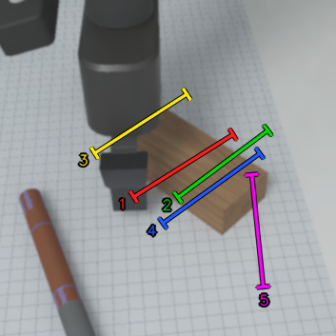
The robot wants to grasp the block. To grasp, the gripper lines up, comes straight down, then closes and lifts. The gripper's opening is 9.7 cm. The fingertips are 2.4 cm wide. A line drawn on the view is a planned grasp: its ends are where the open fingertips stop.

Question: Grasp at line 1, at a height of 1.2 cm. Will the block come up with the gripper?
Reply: Yes.
